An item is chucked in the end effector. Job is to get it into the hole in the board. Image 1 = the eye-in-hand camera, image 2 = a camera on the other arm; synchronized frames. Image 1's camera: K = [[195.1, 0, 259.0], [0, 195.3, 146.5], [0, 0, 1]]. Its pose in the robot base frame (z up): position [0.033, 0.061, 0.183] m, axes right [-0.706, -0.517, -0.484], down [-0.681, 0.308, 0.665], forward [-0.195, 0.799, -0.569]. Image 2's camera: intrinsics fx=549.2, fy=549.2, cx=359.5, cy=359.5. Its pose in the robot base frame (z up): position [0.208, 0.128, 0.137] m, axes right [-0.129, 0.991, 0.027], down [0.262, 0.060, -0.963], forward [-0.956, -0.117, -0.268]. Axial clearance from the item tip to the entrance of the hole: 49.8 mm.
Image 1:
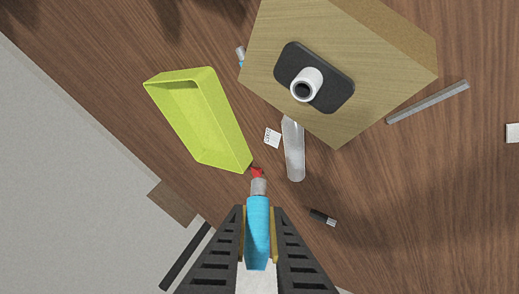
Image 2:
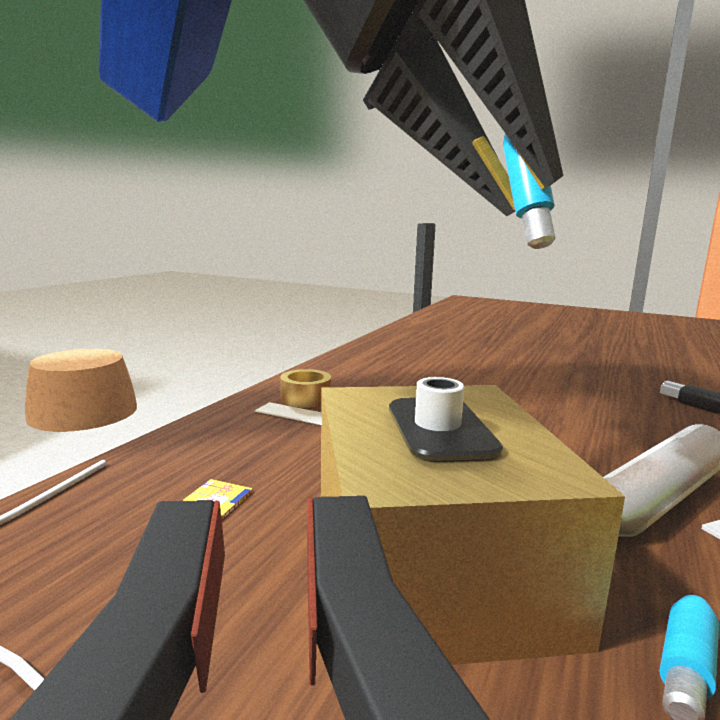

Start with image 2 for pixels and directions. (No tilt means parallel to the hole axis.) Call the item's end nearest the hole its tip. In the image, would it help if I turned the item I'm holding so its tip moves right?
No
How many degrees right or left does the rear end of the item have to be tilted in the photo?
14° right.
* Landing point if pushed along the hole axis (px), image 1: [289, 132]
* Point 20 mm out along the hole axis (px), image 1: [290, 107]
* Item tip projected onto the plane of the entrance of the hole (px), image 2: [527, 374]
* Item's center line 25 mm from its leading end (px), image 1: [257, 218]
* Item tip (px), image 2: [542, 245]
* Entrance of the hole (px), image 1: [302, 90]
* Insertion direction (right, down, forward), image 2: [-0.03, 0.96, 0.27]
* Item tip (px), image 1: [259, 179]
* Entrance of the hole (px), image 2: [440, 383]
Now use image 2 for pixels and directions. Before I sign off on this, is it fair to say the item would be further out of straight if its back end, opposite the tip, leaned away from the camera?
Yes
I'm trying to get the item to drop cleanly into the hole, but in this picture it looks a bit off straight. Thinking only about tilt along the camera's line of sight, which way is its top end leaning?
Away from the camera
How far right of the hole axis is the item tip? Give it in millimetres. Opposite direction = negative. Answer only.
31.7
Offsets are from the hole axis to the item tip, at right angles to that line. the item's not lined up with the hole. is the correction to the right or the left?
to the left
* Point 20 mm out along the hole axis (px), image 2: [444, 330]
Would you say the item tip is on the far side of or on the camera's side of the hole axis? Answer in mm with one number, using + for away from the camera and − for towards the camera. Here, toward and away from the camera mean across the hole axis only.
23.7
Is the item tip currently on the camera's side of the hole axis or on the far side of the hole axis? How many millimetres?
23.7 mm to the far side
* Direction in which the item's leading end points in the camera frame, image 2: [0.12, 0.98, -0.18]
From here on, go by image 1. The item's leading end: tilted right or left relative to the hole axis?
Left
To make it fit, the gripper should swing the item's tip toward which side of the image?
Right
